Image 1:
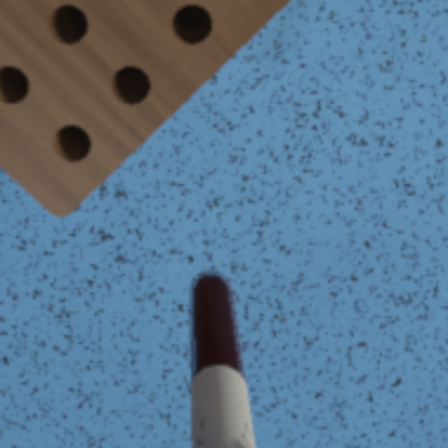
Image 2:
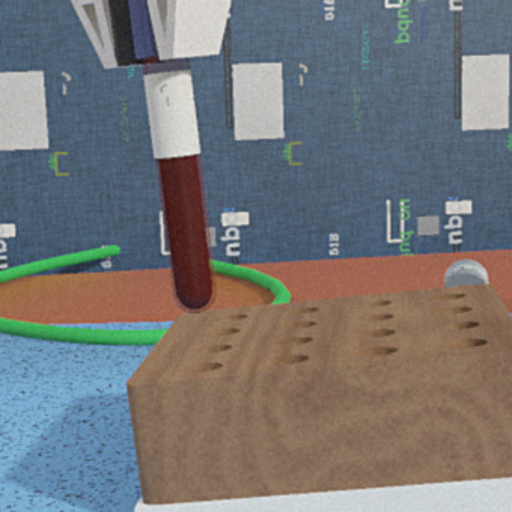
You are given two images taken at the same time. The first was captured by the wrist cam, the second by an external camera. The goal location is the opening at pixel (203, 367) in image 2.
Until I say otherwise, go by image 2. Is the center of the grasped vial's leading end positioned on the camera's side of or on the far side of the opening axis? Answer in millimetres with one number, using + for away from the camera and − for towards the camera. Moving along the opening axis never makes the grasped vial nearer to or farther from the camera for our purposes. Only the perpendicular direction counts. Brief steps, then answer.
Image 2: tip at (197, 312), opening at (203, 367)
Image 1: tip at (210, 281), opening at (72, 143)
Let g be the gap along the axis, d the offset away from image 2's camera, and s the offset to the right in image 2
s ≈ 0.2 mm
In image 2 it looks 11.6 mm out along the axis: 0.98 g + 0.22 d = 11.6
In image 1 it looks 42.4 mm across the axis (right is positive): -1.0 d + 0.08 s = 42.4
Solving: g = 21.4 mm, d = -42.4 mm
Answer: -42.4
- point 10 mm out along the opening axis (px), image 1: (64, 157)
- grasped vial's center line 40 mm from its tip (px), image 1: (221, 424)
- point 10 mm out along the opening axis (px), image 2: (198, 328)
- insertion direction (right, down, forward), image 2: [0.12, 0.97, 0.22]
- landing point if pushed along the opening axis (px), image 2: (209, 409)
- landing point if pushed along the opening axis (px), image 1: (206, 235)
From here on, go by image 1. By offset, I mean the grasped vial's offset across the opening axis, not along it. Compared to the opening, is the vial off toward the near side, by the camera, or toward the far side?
Toward the far side, 17.7 mm.
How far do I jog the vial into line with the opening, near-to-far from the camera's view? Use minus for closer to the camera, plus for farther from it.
-17.7 mm
